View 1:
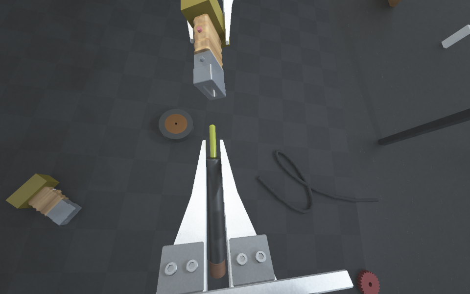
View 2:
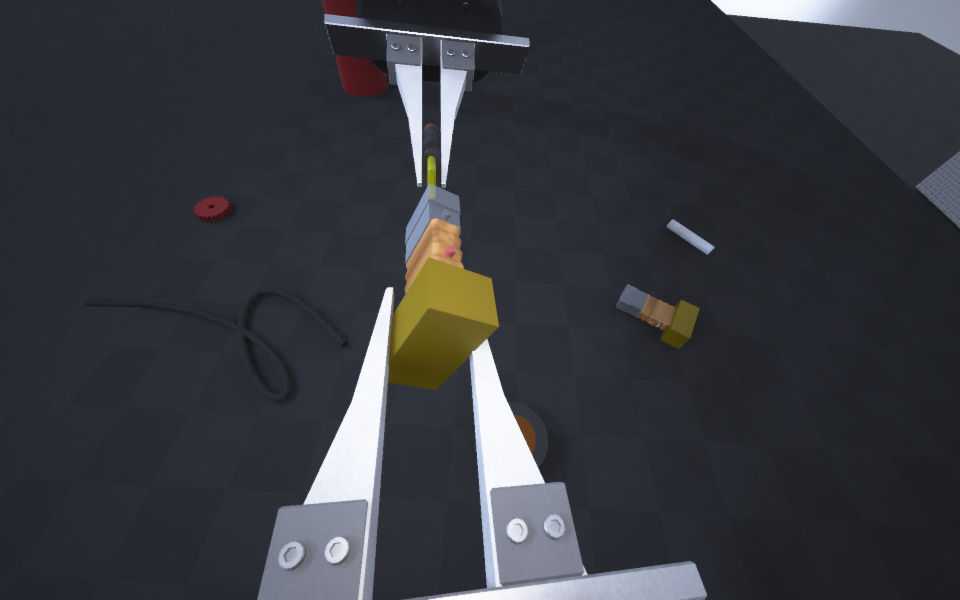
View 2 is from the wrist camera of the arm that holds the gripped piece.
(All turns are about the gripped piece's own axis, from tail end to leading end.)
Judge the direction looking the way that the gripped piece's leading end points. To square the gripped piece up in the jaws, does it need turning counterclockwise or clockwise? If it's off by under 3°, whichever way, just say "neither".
counterclockwise

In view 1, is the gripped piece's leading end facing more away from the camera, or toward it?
toward

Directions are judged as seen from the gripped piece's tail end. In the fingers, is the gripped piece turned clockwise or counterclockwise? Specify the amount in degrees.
clockwise, 24°
